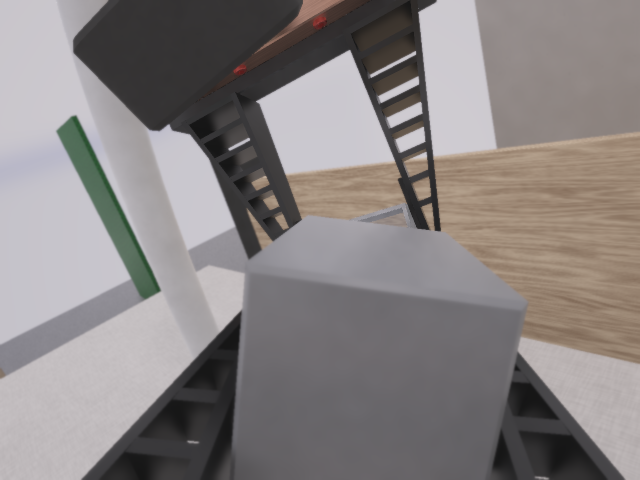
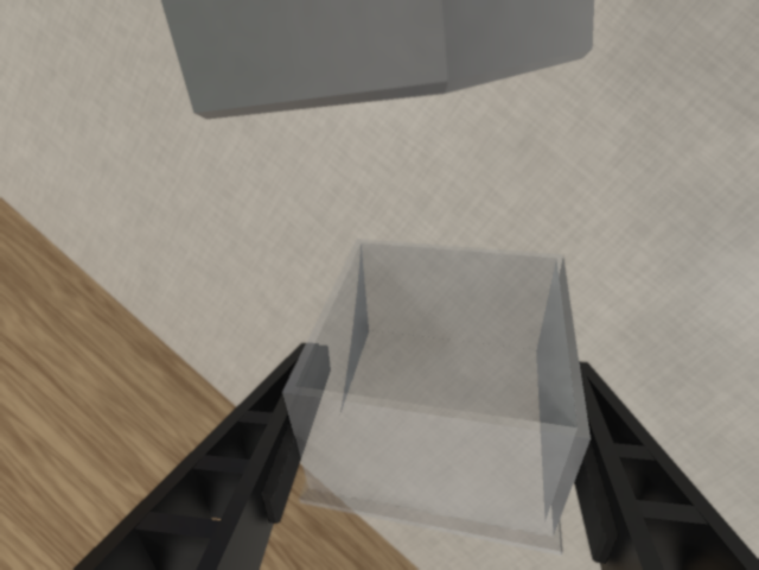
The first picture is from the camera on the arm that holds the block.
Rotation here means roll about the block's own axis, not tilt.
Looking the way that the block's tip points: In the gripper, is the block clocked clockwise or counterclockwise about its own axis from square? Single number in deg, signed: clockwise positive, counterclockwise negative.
5.3
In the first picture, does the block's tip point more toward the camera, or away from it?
Away
